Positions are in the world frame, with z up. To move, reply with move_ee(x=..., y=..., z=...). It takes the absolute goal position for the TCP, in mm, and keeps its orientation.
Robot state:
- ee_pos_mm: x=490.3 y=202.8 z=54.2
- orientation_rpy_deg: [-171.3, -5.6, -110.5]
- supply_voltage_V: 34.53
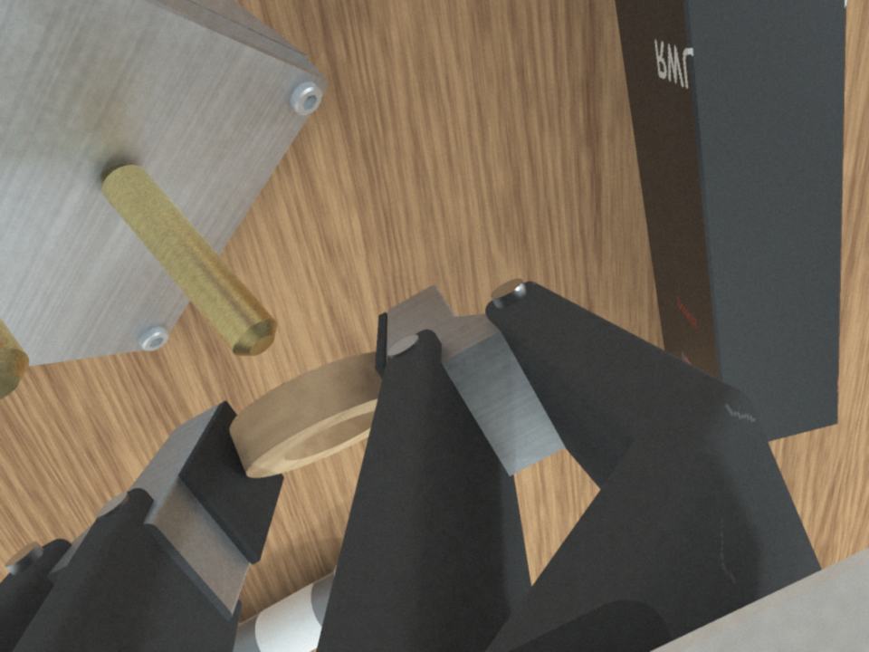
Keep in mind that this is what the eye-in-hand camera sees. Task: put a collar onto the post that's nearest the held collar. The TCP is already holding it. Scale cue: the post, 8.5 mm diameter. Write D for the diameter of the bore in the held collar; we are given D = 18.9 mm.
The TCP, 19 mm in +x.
move_ee(x=509.3, y=202.8, z=54.2)
